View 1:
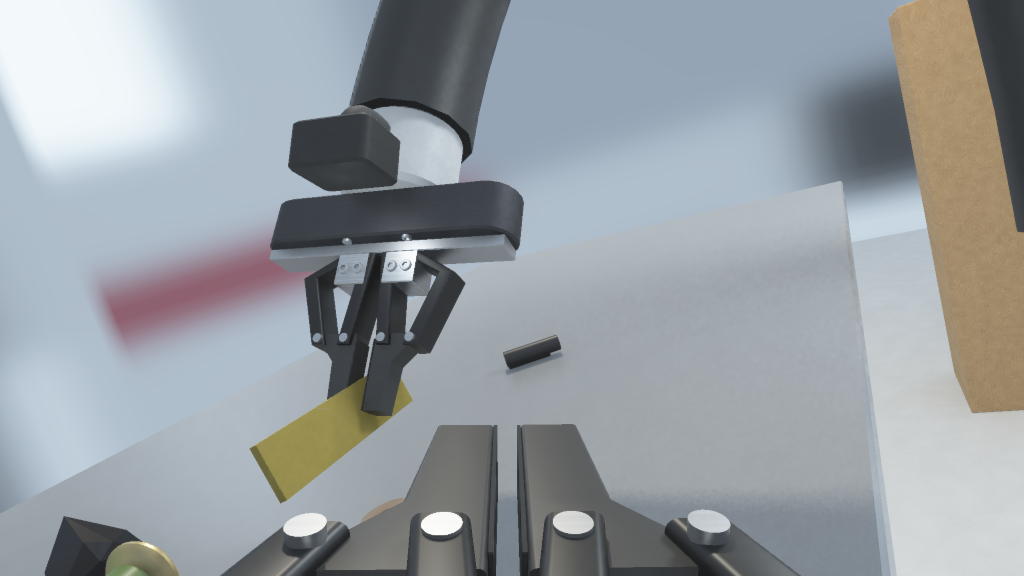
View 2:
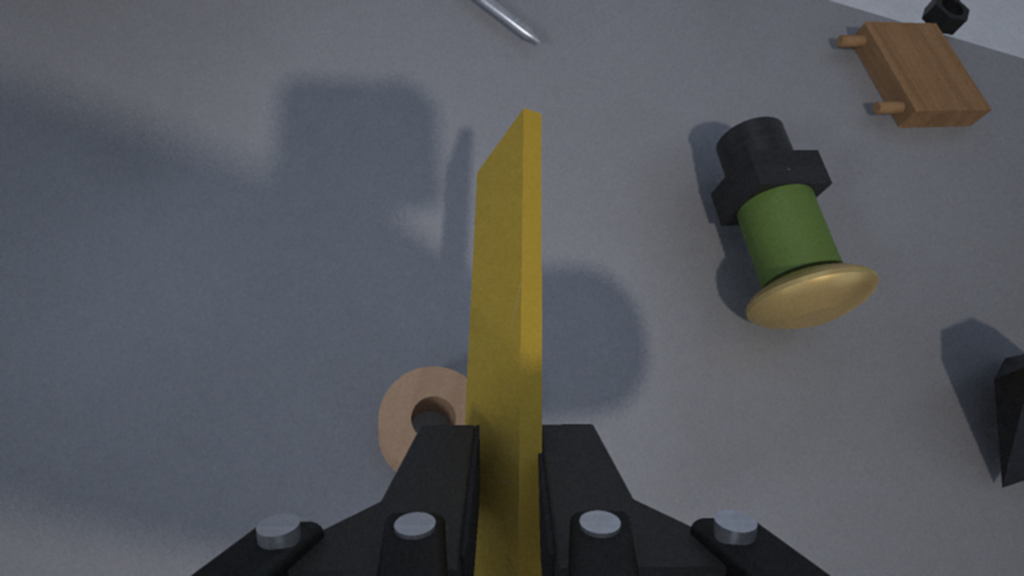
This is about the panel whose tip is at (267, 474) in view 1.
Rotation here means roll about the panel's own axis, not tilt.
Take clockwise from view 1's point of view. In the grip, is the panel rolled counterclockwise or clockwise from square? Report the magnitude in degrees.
Counterclockwise, 24°
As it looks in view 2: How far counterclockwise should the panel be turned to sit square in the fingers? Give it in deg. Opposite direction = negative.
24
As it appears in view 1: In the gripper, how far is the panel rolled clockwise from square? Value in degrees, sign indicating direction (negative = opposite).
-24
